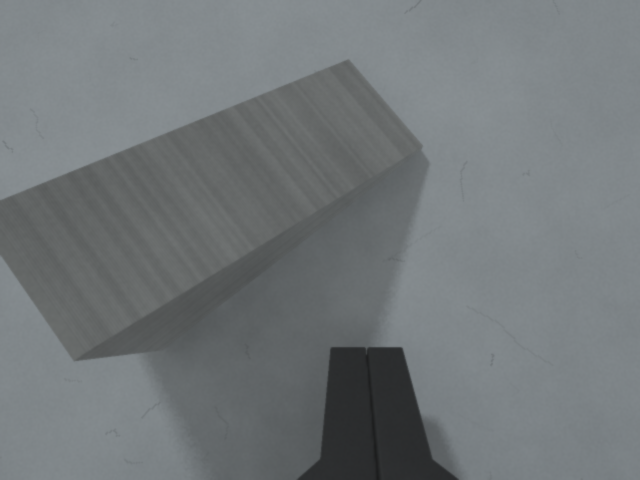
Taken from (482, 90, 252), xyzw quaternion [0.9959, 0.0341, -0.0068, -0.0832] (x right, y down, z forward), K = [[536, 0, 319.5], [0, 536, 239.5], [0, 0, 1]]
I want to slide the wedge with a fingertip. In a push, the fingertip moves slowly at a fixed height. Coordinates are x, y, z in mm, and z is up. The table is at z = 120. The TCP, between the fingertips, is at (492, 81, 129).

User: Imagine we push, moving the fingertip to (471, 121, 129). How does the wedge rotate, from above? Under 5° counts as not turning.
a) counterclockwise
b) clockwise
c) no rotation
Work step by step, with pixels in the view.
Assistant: The push goes from (365, 371) to (286, 195).
In the view, it goes mostly up.
The center of mass is at (207, 216). Projected to the push's height, it's at (214, 223).
The push's line passes right of the center of mass.
Pushing up, right of the center of mass, turns it counterclockwise.
Answer: a
